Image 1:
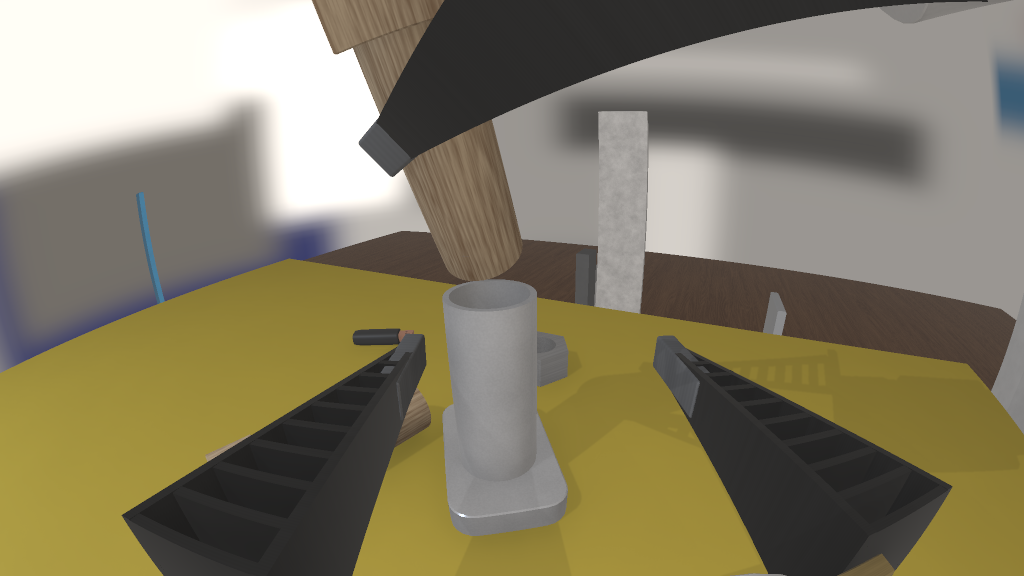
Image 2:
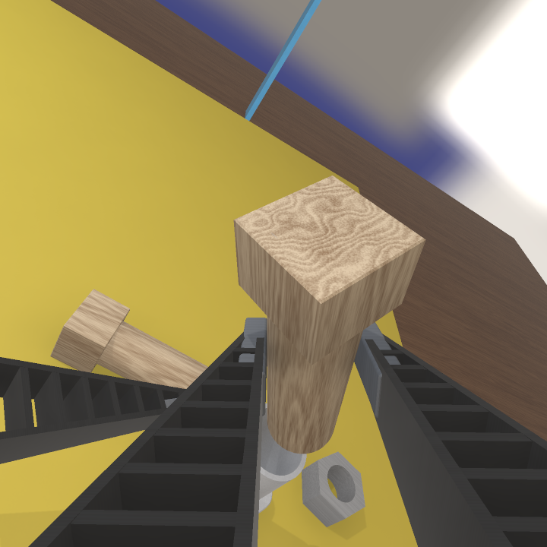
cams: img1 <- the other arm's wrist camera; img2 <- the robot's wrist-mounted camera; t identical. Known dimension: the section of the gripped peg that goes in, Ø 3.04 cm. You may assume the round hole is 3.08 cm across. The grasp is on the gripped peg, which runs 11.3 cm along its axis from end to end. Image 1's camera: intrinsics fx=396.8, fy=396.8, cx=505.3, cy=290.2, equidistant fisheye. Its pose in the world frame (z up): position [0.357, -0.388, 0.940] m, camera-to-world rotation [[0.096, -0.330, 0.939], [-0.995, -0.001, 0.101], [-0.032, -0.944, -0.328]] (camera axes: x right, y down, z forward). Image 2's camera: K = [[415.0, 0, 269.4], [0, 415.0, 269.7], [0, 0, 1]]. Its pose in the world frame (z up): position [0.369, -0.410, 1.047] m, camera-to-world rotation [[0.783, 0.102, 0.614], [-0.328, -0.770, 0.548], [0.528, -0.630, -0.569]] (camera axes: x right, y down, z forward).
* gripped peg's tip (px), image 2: [300, 419]
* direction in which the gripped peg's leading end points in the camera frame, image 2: [-0.01, 0.68, 0.73]
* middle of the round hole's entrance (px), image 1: [489, 293]
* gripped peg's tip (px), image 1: [482, 250]
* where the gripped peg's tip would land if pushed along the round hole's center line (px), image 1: [484, 288]
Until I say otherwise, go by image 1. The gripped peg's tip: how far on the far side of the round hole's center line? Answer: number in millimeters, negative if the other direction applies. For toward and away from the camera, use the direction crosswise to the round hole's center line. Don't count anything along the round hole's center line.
6
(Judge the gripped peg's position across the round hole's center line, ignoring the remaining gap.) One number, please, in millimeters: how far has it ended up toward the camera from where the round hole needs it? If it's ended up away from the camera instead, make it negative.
-6 mm
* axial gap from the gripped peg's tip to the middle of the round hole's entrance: 15 mm
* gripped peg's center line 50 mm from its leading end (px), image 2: [309, 360]
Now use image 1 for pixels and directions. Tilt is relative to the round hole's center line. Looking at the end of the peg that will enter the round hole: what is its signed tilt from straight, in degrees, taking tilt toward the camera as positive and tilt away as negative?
-30°
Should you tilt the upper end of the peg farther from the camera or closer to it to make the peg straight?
farther
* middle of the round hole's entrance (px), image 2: [275, 440]
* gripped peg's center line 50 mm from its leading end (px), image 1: [443, 134]
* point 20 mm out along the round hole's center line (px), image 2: [299, 421]
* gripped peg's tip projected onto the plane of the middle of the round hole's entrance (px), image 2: [282, 432]
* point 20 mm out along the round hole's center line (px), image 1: [487, 241]
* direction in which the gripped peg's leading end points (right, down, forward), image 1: [0.20, 0.63, 0.75]
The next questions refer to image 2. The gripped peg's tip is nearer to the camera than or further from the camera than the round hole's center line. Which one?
further
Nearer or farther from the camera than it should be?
farther
